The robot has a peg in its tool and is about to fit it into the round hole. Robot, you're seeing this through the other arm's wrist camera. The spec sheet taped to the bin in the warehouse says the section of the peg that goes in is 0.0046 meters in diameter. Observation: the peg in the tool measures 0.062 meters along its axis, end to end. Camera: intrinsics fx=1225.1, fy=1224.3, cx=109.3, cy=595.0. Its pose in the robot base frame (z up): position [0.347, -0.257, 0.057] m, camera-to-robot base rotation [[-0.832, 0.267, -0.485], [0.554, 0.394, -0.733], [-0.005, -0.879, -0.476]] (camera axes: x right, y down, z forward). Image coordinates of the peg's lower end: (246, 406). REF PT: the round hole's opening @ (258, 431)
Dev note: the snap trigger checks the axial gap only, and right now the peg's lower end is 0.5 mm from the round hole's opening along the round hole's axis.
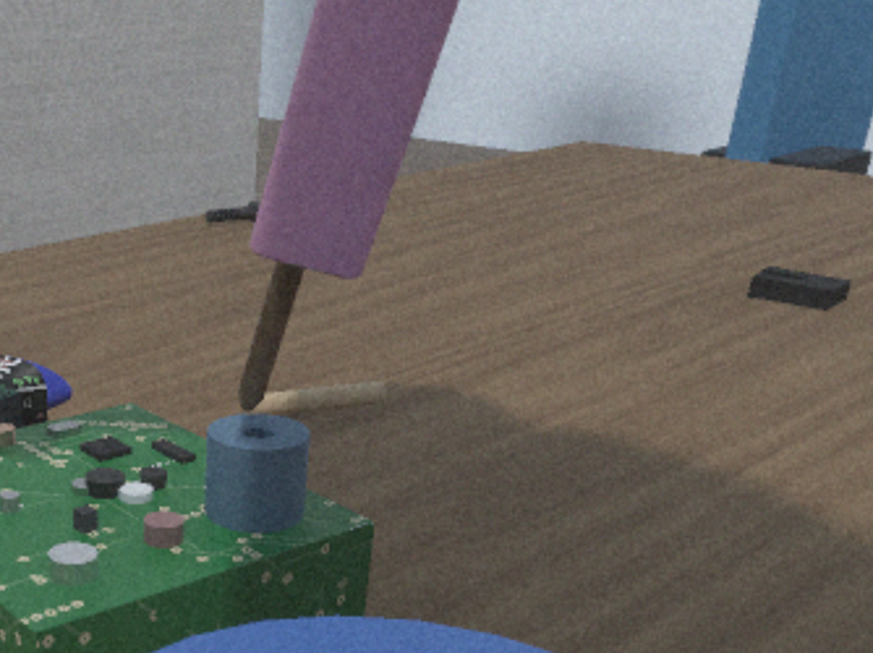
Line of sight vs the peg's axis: 54.8 degrees
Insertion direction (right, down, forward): [0.00, 0.88, 0.48]
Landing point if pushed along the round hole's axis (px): (246, 409)
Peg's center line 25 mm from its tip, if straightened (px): (254, 259)
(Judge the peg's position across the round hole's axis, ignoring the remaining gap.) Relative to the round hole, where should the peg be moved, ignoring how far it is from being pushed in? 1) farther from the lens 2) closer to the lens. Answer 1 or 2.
2
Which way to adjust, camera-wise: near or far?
Near.
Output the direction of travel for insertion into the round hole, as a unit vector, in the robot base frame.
[0.00, 0.00, -1.00]
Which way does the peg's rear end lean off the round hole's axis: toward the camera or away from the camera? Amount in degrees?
Toward, 16.4 degrees
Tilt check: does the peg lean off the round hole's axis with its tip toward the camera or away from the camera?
Away
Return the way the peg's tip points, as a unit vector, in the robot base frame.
[-0.03, -0.34, -0.94]
